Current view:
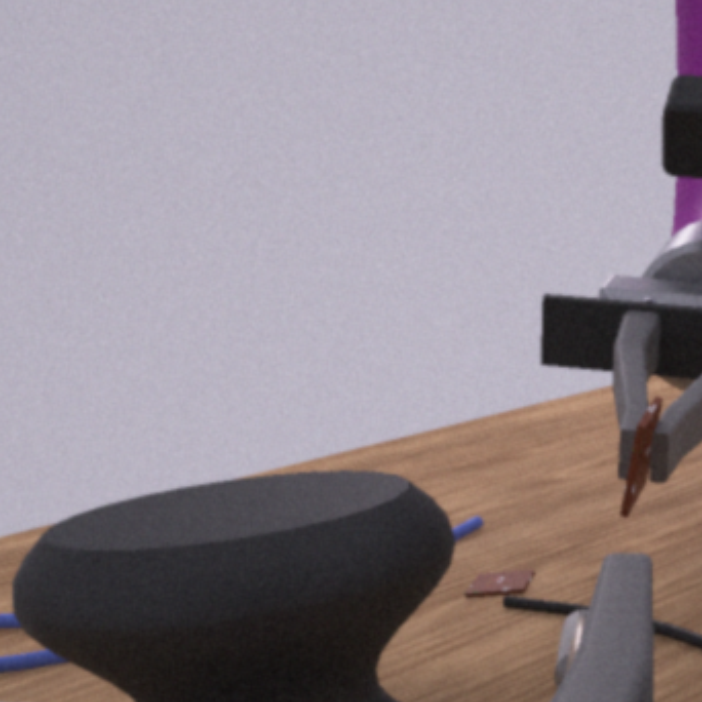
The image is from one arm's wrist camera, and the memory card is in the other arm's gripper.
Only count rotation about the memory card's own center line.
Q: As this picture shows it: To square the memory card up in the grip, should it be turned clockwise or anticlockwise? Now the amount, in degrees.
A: 7 degrees anticlockwise
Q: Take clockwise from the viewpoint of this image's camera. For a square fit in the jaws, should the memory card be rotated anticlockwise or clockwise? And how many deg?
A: 7 degrees anticlockwise
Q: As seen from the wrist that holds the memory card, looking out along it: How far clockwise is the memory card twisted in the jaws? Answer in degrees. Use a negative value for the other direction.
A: -7
